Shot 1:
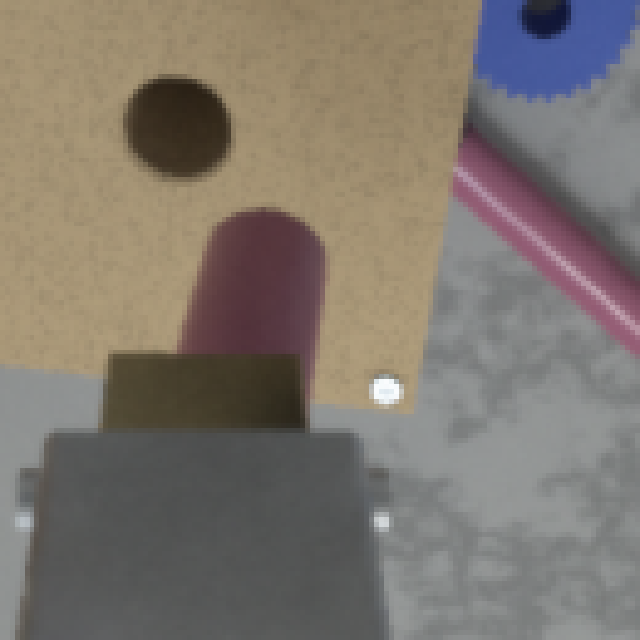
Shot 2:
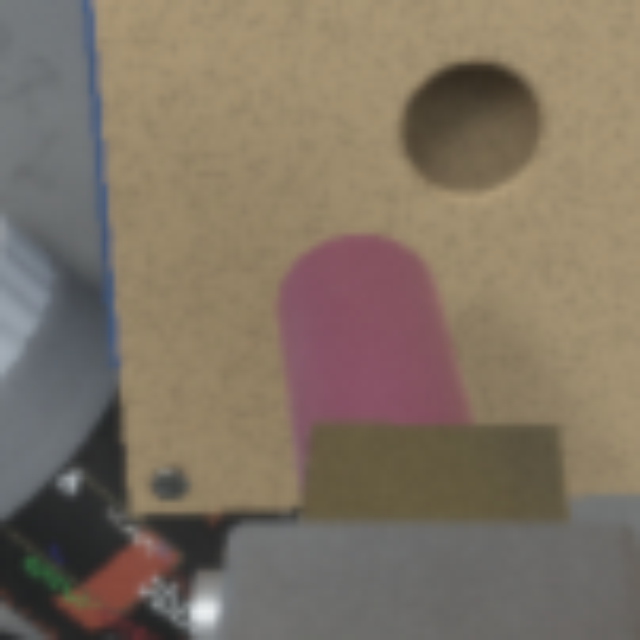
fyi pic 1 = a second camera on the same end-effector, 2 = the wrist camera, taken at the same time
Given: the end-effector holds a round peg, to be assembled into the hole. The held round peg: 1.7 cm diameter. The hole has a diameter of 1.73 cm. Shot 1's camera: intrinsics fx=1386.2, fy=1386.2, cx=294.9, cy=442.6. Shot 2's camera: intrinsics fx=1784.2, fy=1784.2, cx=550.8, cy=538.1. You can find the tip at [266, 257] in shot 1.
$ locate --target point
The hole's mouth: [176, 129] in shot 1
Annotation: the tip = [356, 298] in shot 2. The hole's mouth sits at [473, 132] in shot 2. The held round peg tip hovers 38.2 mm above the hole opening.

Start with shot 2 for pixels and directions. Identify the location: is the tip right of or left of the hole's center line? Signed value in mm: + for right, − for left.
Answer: -17.7
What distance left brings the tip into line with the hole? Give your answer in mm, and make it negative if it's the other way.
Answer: -17.7
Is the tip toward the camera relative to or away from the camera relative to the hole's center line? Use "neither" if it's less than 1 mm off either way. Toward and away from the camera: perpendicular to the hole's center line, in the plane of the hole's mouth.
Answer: Toward
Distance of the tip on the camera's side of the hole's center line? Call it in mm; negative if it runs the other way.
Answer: +4.1
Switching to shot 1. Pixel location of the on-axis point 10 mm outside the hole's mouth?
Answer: [166, 157]
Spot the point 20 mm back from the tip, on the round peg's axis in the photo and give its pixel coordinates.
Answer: [250, 338]
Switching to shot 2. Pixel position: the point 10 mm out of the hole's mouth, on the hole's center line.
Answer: [486, 168]
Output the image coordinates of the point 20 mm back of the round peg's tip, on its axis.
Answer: [377, 402]
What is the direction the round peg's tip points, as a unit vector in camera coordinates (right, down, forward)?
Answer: [-0.19, -0.60, 0.78]
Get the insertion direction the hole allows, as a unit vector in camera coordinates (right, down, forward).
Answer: [-0.19, -0.60, 0.78]
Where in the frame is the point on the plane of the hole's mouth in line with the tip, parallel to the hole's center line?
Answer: [324, 140]
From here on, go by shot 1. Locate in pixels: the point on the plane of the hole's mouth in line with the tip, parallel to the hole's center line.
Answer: [291, 136]
